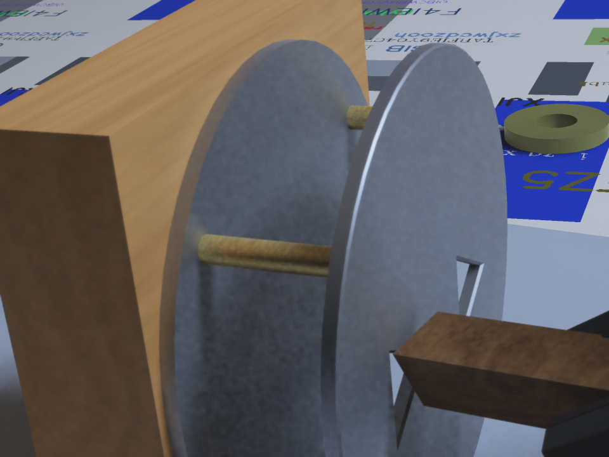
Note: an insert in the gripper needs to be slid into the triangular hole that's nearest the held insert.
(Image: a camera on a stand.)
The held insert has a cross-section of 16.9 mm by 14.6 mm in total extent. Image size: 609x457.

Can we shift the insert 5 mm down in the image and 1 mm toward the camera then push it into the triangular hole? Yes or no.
No. Swing the insert's rear end 8° away from the camera, pivoting on its leading end. Turn it 28° clockwise, as seen from its rear end. Then make that move, and push it straight in.
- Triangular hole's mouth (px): (404, 384)
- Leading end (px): (418, 357)
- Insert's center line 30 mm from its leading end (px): (583, 384)
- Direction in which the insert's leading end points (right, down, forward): [-0.84, -0.09, 0.54]
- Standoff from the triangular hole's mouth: 2 mm
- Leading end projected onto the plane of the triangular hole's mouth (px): (409, 355)
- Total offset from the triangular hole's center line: 5 mm
